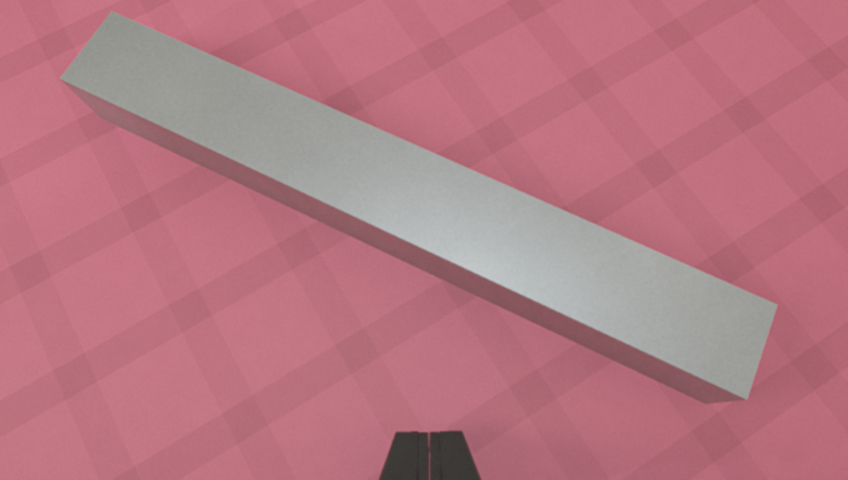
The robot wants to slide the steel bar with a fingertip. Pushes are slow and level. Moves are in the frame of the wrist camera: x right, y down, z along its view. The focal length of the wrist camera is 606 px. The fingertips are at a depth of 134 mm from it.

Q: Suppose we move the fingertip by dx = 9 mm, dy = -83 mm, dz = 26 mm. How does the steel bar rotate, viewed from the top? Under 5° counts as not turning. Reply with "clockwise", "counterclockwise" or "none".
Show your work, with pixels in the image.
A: The push goes from (429, 477) to (461, 123).
In the image, it goes mostly up.
The center of mass is at (396, 199). Projected to the push's height, it's at (397, 206).
The push's line passes right of the center of mass.
Pushing up, right of the center of mass, turns it counterclockwise.
Answer: counterclockwise
